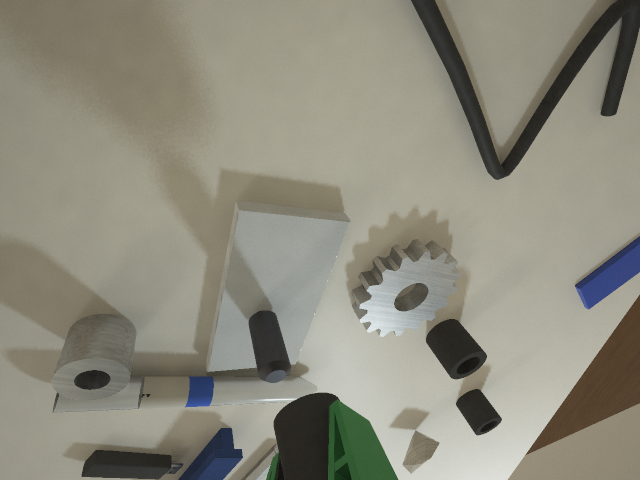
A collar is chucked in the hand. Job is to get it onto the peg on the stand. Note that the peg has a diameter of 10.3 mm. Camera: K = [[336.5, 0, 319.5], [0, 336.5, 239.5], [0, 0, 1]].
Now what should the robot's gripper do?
Move the collar 6 mm to the left and 7 mm nearer to the camera. Then slide it straight on.
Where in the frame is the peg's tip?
[276, 376]
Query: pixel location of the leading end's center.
[307, 413]
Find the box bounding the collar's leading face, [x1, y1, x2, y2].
[273, 391, 339, 433]
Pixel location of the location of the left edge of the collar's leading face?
[273, 426]
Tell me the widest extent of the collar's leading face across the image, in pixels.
71 px
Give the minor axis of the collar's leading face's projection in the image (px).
34 px
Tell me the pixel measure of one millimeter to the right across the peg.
3.4
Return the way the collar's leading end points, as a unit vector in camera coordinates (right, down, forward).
[-0.31, -0.55, 0.77]
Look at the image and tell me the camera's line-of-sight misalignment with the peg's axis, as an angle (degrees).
57.3 degrees
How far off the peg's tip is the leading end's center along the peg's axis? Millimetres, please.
11 mm
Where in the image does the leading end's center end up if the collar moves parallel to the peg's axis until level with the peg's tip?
[298, 381]
